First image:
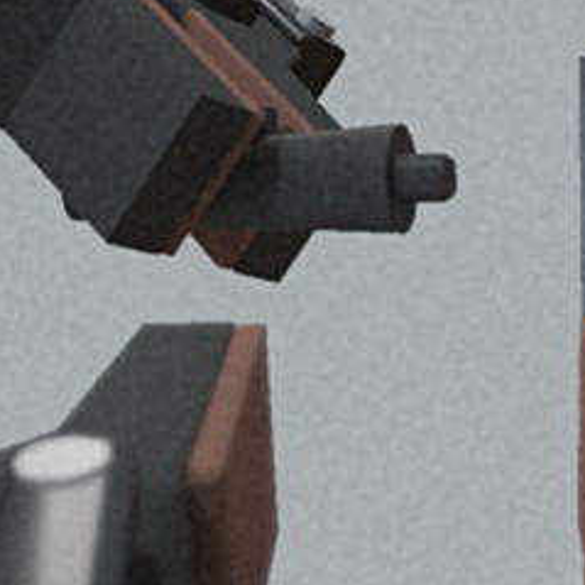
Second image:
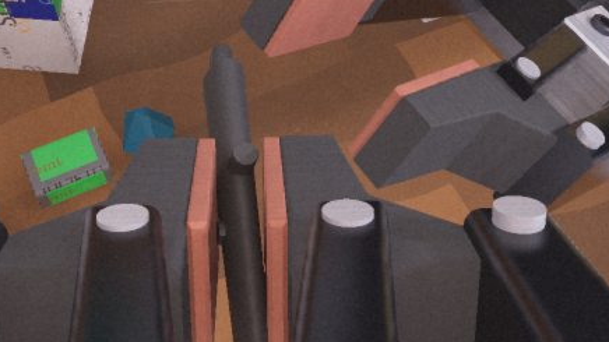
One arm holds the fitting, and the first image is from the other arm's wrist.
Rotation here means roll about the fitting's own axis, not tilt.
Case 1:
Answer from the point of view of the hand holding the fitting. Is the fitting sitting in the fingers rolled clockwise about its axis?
yes
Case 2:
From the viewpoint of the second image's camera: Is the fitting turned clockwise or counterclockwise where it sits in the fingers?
clockwise
